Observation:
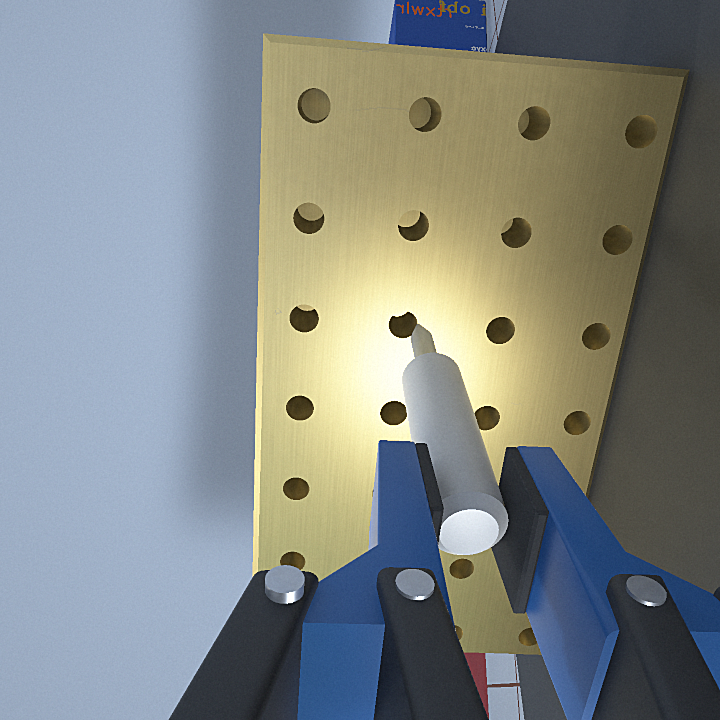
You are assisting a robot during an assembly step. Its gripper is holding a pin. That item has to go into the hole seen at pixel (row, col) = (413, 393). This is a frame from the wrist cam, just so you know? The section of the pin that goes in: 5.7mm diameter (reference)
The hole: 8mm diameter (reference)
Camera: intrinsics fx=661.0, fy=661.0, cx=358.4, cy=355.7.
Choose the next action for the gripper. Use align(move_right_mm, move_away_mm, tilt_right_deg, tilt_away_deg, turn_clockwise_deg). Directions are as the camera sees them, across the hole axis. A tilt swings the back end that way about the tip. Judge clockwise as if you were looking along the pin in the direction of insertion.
align(-12.5, 25.1, 2, -6, 0)
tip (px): (418, 324)
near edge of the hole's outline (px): (390, 401)
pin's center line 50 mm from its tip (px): (443, 428)
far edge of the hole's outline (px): (396, 425)
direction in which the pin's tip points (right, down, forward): [-0.02, -0.46, 0.89]
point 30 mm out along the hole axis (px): (403, 468)
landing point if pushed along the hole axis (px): (417, 322)
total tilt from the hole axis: 6 deg
